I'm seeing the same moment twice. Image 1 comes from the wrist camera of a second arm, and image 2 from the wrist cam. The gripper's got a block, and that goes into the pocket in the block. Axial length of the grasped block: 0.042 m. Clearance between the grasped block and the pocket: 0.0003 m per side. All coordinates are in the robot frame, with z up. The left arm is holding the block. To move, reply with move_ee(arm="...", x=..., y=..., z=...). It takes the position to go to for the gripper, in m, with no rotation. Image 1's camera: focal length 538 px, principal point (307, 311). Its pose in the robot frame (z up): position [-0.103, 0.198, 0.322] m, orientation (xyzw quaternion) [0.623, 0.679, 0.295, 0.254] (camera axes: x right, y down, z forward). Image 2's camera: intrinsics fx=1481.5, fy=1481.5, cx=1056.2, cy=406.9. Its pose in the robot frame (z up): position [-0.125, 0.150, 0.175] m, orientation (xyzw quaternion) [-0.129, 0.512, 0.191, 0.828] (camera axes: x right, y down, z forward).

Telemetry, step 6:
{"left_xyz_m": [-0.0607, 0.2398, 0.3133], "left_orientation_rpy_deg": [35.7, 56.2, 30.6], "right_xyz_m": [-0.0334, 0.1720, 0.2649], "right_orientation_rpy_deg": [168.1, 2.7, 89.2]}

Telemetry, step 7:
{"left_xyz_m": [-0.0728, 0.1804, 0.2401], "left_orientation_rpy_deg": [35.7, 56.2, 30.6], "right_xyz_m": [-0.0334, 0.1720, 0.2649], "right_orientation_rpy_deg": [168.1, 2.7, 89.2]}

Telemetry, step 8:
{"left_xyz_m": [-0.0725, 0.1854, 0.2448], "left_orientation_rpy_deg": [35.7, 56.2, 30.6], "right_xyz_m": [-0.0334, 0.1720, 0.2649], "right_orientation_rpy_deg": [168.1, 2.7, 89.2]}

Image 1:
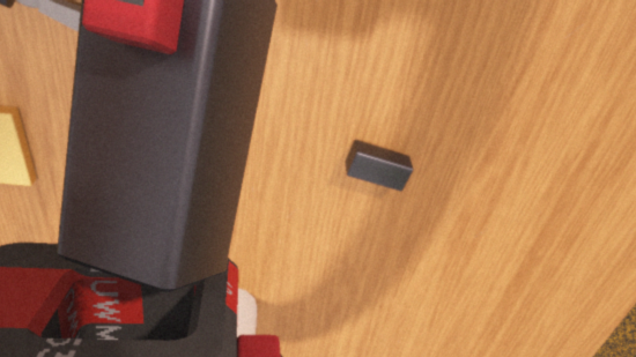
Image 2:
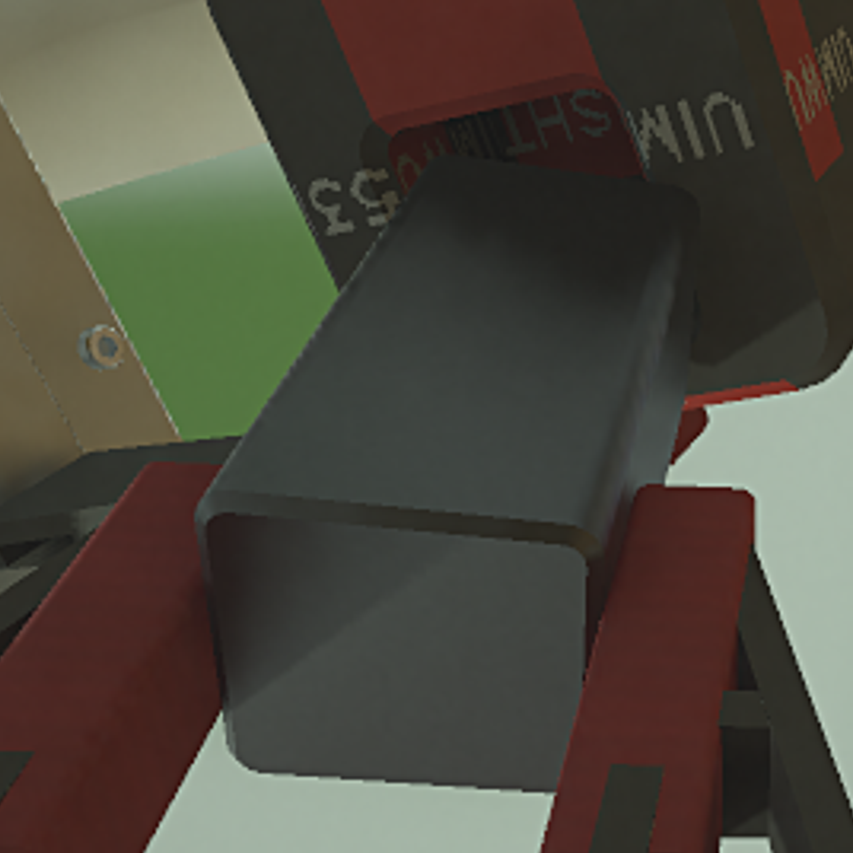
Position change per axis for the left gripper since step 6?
[-0.0118, -0.0544, -0.0685]
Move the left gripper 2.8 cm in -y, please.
move_ee(arm="left", x=-0.0725, y=0.1574, z=0.2448)
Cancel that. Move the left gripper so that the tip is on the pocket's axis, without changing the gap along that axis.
move_ee(arm="left", x=-0.0736, y=0.1827, z=0.2483)
